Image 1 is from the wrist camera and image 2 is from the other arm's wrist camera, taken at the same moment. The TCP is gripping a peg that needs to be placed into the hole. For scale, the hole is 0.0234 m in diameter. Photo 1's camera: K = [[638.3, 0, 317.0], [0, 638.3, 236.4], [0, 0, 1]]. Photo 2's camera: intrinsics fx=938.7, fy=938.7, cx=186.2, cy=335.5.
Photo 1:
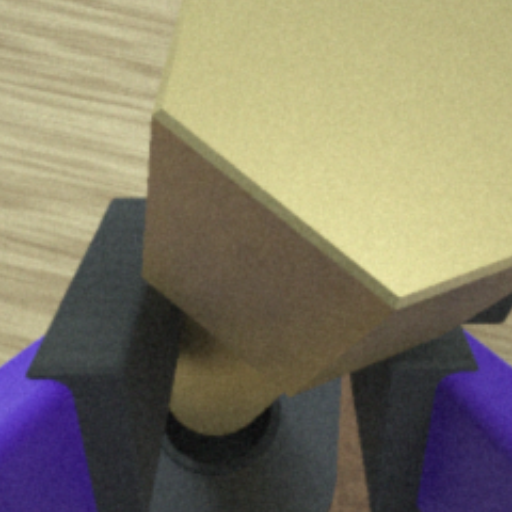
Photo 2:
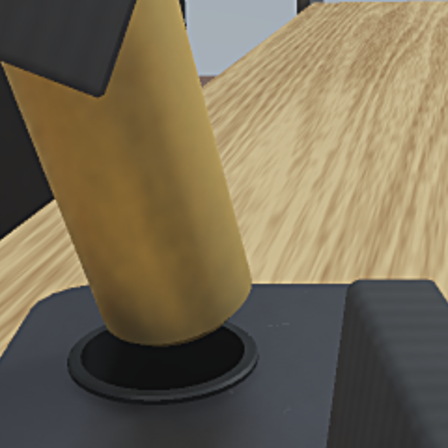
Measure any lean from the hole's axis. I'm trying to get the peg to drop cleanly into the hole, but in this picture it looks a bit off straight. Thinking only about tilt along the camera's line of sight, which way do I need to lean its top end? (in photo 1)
Away from the camera

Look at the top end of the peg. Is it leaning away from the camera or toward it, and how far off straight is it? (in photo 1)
Toward the camera, 14.8 degrees

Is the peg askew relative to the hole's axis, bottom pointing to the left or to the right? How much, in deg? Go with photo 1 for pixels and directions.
left, 8.7°

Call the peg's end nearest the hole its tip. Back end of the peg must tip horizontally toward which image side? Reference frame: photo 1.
Left

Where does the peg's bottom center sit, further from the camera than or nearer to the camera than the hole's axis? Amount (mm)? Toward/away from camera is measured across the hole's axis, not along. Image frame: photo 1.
further, 2.7 mm
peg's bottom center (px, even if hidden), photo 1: (215, 383)
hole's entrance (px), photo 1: (217, 409)
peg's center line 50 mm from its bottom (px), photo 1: (259, 311)
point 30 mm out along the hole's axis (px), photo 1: (205, 343)
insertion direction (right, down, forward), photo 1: [-0.05, 0.60, 0.80]
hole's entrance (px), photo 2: (162, 350)
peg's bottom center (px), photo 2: (179, 305)
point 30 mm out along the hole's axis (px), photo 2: (149, 142)
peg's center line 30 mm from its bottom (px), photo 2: (115, 110)
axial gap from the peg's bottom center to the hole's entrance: 6.8 mm
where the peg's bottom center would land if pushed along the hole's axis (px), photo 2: (182, 349)
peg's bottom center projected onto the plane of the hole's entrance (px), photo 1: (218, 396)

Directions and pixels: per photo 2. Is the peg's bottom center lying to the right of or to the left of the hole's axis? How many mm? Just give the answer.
right, 2.8 mm

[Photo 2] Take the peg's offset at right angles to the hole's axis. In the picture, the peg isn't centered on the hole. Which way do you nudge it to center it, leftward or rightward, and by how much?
Leftward, 2.8 mm
